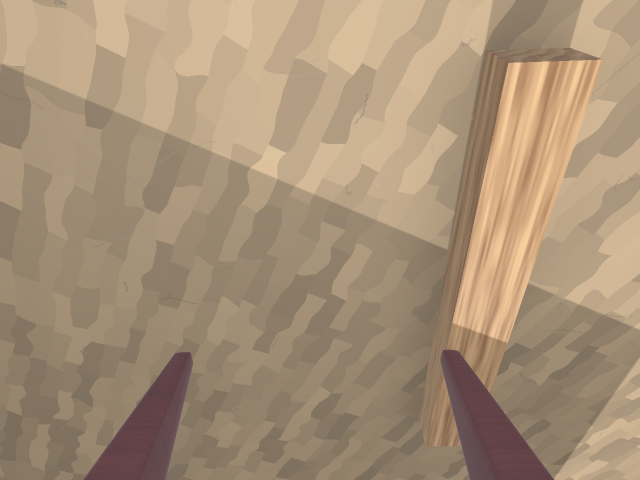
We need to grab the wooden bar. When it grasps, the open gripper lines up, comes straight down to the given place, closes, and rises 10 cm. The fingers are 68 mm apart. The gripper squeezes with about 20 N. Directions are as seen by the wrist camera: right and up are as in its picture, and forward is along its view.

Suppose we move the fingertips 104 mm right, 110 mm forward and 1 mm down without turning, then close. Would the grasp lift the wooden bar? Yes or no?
No

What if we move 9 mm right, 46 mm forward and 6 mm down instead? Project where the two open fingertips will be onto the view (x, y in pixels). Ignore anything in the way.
(253, 339) and (429, 338)

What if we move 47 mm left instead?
(20, 357) and (270, 355)
